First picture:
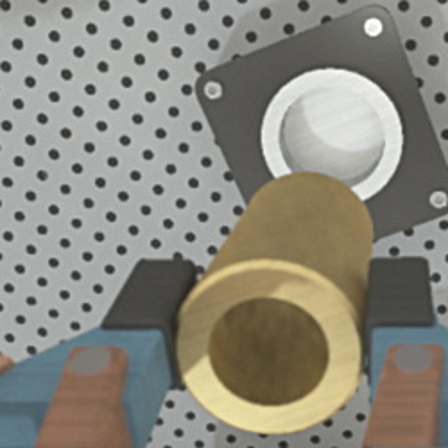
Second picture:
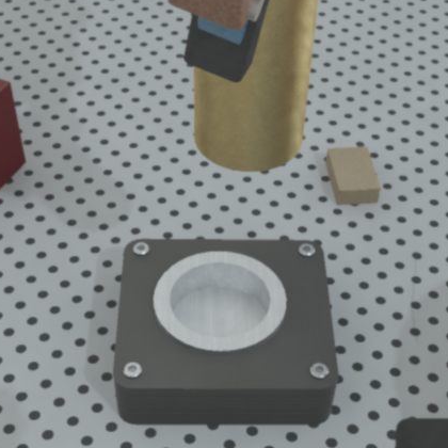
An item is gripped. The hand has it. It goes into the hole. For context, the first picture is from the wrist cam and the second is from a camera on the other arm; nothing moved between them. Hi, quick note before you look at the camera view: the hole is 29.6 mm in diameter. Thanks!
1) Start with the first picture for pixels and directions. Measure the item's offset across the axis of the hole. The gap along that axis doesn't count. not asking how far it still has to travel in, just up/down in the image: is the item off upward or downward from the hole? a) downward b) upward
a
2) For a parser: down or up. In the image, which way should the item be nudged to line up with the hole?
up
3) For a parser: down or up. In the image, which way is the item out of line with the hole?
down
